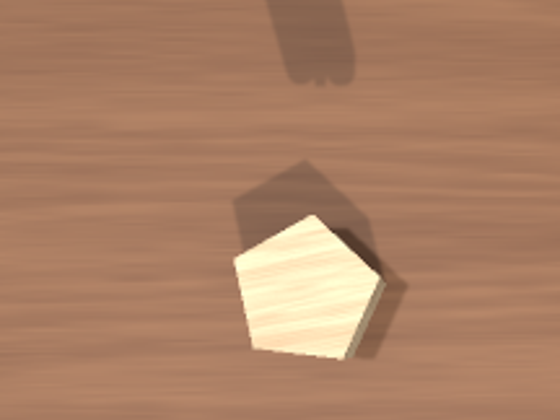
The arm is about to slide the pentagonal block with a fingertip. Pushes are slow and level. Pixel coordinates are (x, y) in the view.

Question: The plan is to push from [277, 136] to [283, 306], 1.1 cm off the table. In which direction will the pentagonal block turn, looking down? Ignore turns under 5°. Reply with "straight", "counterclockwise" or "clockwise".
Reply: counterclockwise
